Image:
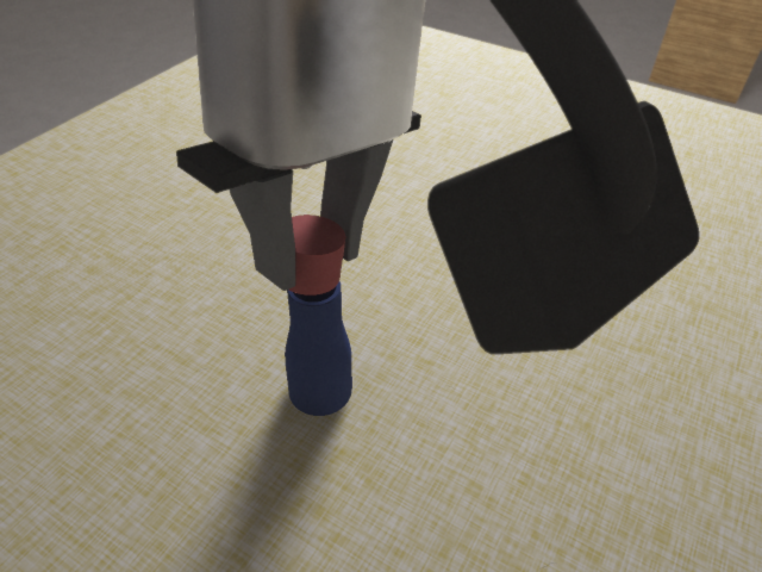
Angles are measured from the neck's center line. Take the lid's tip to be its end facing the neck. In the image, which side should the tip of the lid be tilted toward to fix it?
Right

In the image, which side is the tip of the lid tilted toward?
Left

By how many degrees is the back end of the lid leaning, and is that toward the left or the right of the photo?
7°, toward the right.

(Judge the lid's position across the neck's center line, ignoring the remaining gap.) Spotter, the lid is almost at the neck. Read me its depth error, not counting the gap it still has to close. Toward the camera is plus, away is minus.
+2.9 mm

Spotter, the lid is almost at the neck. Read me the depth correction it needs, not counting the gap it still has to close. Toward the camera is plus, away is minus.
-2.9 mm

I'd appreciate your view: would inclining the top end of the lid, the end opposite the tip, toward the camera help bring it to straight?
Yes

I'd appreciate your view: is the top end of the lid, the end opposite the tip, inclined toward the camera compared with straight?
No

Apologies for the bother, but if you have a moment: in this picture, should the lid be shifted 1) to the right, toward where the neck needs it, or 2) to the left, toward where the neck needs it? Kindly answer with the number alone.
1

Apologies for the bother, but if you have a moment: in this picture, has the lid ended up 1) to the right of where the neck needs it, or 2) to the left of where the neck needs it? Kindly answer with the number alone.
2
